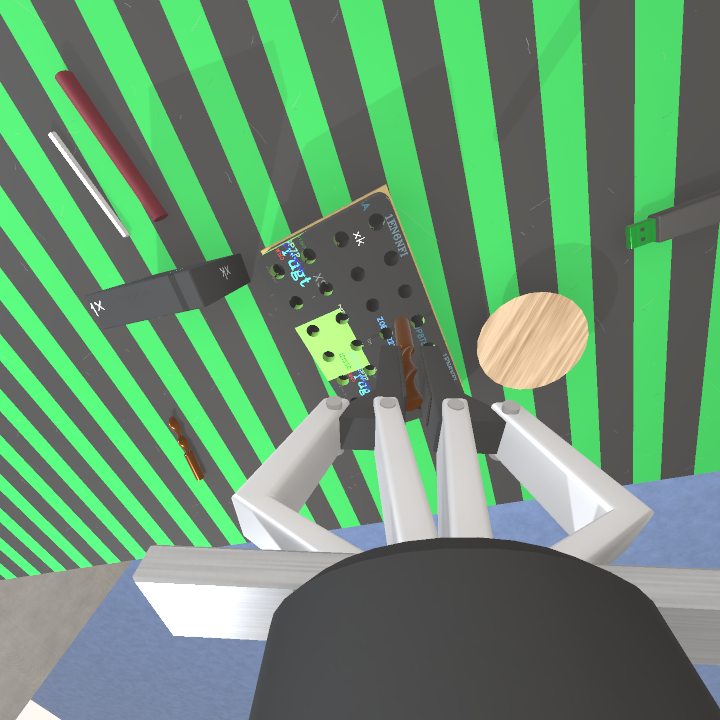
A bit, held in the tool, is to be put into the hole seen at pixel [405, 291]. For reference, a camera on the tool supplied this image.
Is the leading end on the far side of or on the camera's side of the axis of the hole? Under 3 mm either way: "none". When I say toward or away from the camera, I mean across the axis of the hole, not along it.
Far side
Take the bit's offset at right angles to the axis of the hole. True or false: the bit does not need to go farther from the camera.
True
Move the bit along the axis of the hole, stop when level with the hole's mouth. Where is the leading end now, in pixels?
x=398, y=303
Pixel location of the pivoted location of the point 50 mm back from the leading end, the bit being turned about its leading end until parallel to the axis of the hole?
x=410, y=380
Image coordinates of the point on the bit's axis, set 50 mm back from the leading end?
x=410, y=380
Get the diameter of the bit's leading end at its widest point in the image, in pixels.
12 px
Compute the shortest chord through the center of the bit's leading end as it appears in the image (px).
11 px
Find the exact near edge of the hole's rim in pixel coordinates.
x=403, y=284
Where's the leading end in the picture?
x=401, y=322
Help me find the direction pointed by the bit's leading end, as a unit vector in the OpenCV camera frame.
[0.04, -0.53, 0.85]
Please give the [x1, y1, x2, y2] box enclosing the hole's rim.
[397, 284, 412, 298]
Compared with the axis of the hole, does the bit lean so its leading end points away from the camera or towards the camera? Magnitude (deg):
0°
